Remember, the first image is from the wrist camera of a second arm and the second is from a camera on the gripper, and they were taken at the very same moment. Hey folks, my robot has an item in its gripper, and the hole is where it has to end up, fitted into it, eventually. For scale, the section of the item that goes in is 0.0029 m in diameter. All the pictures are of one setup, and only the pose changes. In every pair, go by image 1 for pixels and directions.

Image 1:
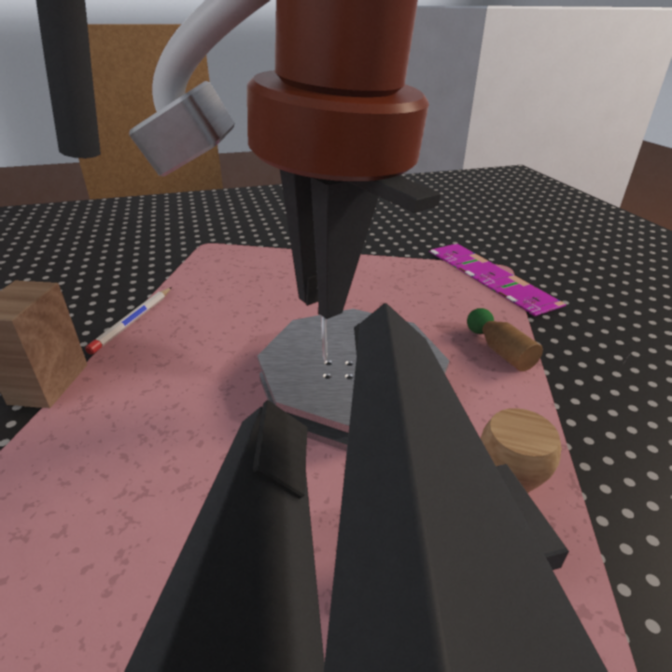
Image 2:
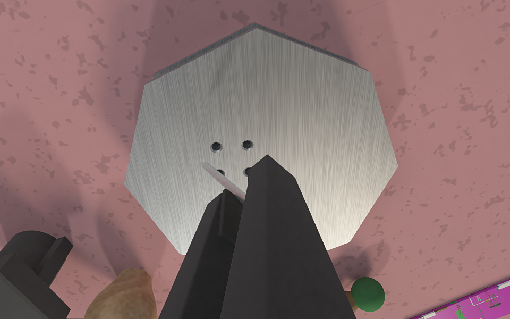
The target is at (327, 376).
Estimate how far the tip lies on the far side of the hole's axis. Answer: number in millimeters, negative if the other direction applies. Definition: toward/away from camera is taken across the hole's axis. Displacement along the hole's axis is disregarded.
-4.8
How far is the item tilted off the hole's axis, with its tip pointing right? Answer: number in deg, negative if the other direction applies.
2
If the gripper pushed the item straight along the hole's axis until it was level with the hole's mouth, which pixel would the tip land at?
(325, 381)
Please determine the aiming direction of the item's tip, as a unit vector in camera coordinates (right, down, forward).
[0.04, 1.00, 0.09]

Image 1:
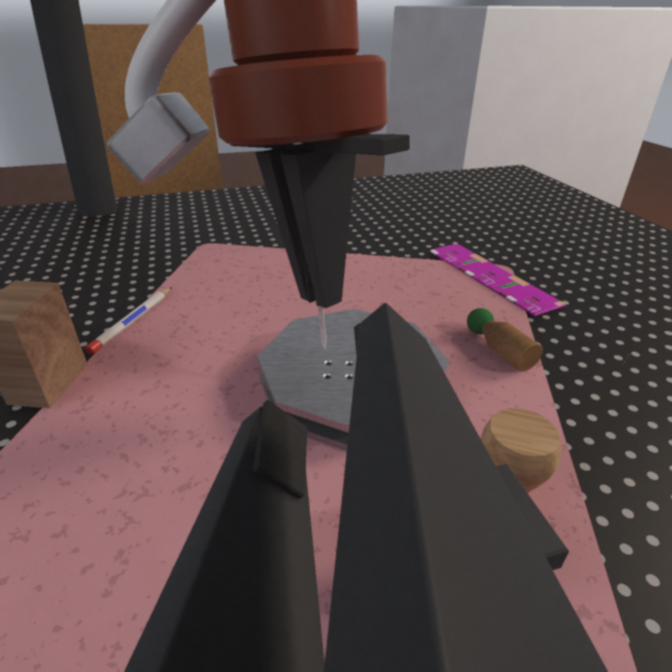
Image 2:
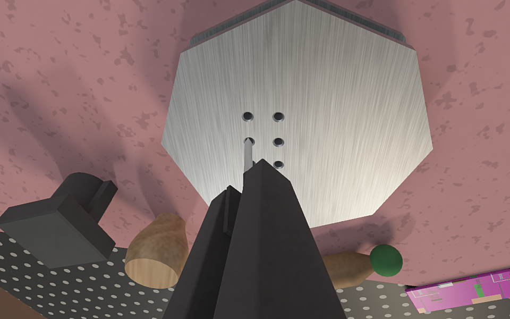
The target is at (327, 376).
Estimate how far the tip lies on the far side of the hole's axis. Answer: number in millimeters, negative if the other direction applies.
2.5
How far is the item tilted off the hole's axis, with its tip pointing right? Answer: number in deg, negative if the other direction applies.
5
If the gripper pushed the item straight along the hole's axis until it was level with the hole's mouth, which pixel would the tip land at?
(325, 373)
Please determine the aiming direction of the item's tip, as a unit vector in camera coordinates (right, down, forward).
[0.08, 0.89, 0.46]
